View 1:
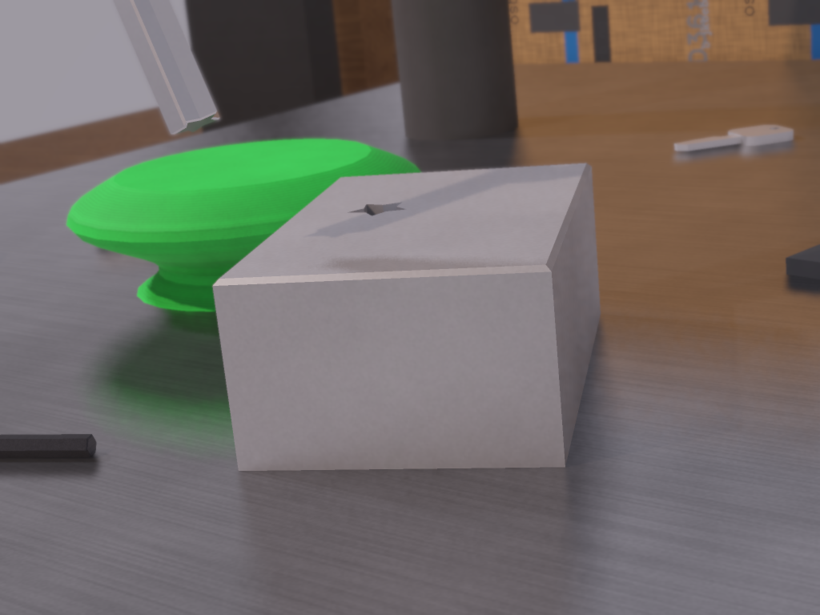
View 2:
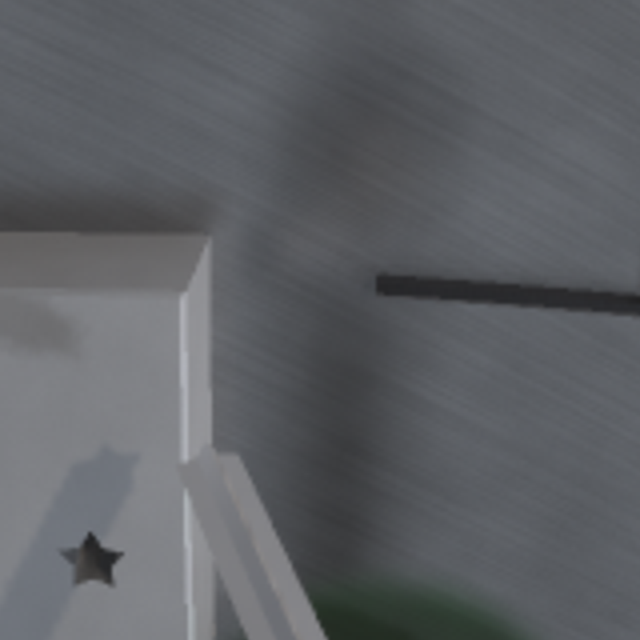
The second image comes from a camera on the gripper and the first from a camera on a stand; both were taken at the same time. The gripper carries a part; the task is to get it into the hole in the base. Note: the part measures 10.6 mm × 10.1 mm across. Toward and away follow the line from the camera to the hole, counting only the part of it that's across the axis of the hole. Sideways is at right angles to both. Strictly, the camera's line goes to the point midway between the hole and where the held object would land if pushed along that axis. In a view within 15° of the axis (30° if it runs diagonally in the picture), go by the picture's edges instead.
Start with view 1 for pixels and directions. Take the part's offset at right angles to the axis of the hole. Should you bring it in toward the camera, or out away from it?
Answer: Out away from it

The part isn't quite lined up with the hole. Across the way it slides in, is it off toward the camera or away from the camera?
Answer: toward

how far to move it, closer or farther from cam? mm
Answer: farther, 24.6 mm

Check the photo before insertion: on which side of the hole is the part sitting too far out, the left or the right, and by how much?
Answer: The left, 34.6 mm

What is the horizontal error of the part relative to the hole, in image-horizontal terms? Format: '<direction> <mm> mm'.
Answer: left 34.6 mm

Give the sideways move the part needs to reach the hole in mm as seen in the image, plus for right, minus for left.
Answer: +34.6 mm

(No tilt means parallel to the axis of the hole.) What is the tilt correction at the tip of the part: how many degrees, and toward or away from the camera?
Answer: 20° away from the camera

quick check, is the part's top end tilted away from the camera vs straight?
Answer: yes

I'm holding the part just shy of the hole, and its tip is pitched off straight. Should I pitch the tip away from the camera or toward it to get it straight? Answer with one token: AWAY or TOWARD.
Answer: AWAY

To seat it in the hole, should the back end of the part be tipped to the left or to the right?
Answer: right
